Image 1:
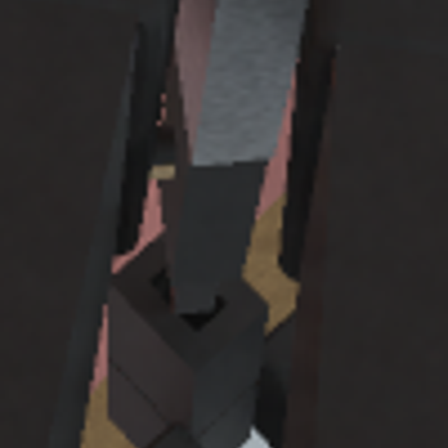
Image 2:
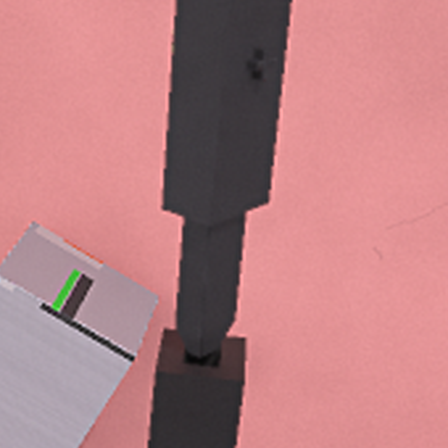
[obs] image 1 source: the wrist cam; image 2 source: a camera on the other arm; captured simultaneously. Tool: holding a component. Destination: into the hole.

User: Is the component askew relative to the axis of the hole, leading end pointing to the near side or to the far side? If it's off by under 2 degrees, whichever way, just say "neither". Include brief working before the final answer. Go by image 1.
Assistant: If it were straight, the component would be seen about 23° from end-on
It's seen about 19° from end-on
Its back end leans 23 - 19 = 4° to the near side, so its leading end points to the far side
Final answer: Far side
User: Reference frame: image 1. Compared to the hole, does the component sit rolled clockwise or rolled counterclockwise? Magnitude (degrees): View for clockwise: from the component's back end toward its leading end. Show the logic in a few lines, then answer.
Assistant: Across its leading end, its midline runs from (177, 291) to (197, 289)
Matched to the hole, that would run from (180, 297) to (194, 284)
So it's rolled about 35° clockwise
Final answer: 35 degrees clockwise
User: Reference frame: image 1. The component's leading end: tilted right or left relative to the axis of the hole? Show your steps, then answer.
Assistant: Leading end at (187, 290)
30 mm back along its center line: (217, 114)
If it were straight, that would be at (202, 84)
The difference has a component of 17.2 px right
At about 17.18 px/mm, that's 17.2 / 17.18 = 1.0 mm
Its back end leans asin(1.0 / 30) = 2° that way, so its leading end points left
Final answer: Left
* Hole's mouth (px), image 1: (188, 292)
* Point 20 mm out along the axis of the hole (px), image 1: (197, 163)
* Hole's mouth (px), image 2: (202, 353)
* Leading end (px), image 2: (202, 350)
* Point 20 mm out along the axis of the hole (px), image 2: (230, 108)
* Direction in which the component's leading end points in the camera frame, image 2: [-0.07, 0.87, 0.48]
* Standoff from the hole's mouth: 0.2 mm
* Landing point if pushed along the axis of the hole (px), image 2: (202, 353)
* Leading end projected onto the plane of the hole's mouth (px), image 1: (187, 292)
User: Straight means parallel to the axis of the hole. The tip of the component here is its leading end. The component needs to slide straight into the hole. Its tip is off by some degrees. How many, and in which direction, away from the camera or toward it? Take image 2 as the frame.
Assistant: 4 degrees, away from the camera.
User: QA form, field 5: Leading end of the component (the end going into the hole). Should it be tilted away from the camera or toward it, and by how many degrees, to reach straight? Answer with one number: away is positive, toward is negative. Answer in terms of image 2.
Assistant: -4°
